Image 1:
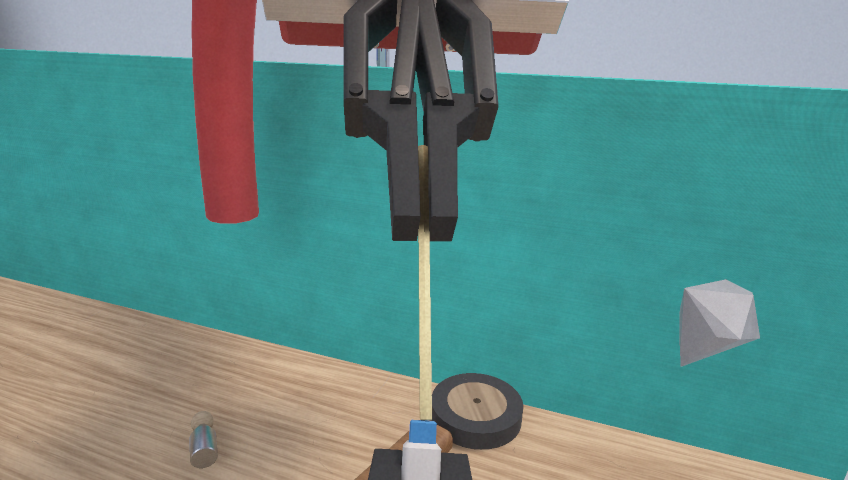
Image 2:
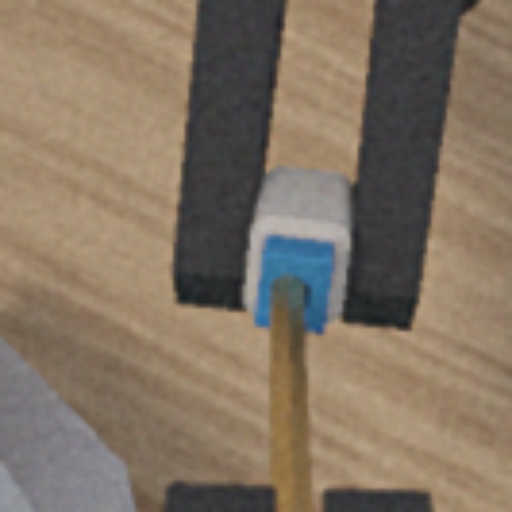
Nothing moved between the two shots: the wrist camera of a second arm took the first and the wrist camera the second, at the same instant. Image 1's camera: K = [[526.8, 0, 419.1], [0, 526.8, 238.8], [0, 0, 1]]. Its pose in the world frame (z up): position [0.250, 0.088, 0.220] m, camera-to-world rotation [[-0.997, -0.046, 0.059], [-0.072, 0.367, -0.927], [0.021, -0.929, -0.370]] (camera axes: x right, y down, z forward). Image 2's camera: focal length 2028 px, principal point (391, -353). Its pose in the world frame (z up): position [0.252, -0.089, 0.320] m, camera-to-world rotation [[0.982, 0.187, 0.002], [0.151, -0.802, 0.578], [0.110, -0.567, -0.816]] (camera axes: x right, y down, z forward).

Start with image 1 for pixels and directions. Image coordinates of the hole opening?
(423, 420)

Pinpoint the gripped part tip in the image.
(425, 420)

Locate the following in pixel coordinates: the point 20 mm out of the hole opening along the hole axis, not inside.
(427, 346)

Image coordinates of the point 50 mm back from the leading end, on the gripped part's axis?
(423, 243)

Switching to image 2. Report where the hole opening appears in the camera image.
(293, 294)

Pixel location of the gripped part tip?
(286, 290)

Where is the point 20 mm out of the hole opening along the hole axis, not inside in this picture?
(280, 379)

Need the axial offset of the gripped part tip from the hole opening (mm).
0.3 mm

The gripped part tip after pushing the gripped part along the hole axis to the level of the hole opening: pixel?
(286, 289)

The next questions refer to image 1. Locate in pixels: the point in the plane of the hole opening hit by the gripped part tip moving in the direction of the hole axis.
(425, 421)

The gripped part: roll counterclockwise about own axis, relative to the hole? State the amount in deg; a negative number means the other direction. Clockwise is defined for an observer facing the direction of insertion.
3

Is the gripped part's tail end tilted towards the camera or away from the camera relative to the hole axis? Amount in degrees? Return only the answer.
Away, 1°

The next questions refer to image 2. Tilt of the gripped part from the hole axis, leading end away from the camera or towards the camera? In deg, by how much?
Towards, 1°

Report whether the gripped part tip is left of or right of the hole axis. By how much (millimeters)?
Left, 0.7 mm

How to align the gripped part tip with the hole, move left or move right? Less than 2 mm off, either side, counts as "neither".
neither
